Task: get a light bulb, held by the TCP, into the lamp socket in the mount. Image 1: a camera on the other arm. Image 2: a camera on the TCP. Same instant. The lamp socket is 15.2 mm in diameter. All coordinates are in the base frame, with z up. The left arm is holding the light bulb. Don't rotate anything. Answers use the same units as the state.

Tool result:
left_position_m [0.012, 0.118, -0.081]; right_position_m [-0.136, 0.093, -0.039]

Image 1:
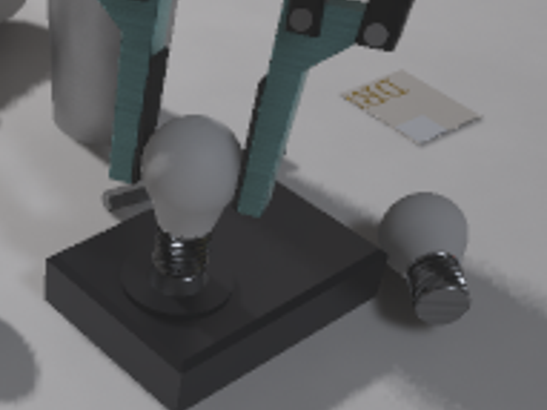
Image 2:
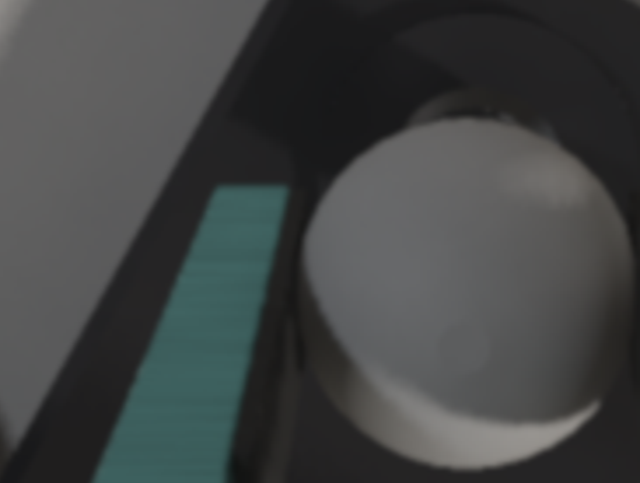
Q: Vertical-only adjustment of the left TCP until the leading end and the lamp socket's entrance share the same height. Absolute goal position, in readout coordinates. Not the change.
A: [0.012, 0.118, -0.085]
